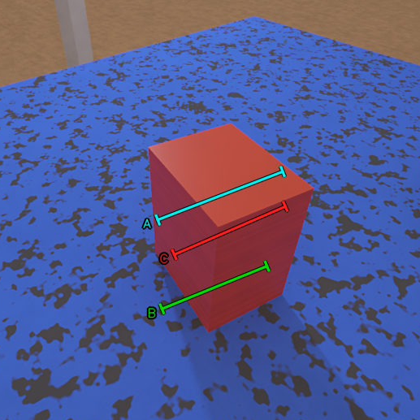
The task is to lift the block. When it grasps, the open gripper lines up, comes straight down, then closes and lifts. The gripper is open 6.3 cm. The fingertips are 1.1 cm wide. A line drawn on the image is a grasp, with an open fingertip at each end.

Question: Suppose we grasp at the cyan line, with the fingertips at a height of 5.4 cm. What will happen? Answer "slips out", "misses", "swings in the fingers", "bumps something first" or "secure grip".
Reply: secure grip
